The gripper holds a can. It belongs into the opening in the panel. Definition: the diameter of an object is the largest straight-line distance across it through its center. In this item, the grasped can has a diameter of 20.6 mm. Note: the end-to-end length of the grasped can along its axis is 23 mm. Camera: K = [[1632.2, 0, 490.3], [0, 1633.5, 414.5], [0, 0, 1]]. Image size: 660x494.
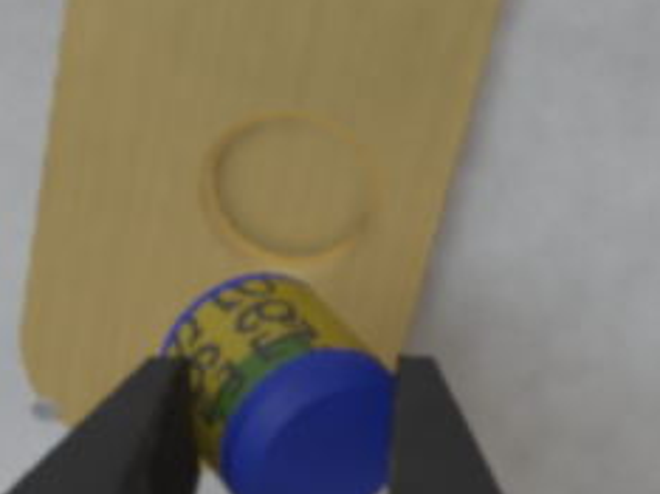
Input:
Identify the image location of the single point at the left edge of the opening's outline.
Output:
(209, 176)

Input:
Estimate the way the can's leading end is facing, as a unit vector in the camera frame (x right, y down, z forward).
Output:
[-0.52, -0.52, 0.67]

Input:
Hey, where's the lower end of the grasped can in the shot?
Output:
(238, 347)

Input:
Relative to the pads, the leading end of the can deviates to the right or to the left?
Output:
Left

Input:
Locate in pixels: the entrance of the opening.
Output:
(290, 197)

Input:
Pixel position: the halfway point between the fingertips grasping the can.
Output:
(297, 415)

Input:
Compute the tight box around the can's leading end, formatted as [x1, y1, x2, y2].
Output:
[167, 281, 305, 412]

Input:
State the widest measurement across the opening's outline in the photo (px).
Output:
165 px

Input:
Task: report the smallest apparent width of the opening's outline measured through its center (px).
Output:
147 px

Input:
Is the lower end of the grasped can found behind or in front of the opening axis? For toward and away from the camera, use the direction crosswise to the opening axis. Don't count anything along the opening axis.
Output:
In front

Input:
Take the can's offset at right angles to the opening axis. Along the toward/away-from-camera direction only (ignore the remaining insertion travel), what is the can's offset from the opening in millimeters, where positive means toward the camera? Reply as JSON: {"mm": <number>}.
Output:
{"mm": 4.4}

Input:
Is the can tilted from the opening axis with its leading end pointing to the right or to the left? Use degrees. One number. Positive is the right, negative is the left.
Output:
-32

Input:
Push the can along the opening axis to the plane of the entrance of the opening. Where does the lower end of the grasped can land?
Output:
(285, 166)
